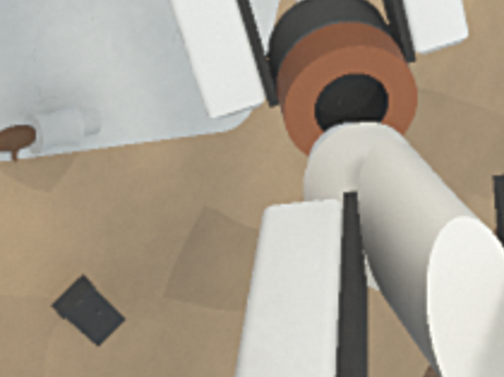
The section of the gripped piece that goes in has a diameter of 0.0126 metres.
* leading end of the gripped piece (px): (344, 159)
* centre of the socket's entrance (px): (351, 106)
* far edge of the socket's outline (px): (362, 135)
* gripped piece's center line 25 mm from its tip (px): (397, 224)
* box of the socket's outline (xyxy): [315, 73, 388, 138]
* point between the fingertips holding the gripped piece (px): (429, 231)
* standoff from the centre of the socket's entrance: 22.2 mm
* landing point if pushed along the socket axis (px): (320, 90)
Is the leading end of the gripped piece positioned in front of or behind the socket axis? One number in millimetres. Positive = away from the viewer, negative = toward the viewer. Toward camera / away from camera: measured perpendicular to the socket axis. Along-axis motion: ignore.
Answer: -5.8
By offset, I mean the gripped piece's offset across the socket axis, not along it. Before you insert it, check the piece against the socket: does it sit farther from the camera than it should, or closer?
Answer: Closer
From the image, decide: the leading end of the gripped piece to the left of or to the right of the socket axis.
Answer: left
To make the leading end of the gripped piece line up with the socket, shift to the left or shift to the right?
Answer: right
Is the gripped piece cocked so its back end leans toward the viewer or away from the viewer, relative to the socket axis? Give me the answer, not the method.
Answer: toward
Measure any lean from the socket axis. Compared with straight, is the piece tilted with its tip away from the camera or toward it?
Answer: It's tilted with its tip away from the camera.
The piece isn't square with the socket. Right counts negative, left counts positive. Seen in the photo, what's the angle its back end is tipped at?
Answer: -10°
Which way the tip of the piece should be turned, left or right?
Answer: It should be turned to the right.
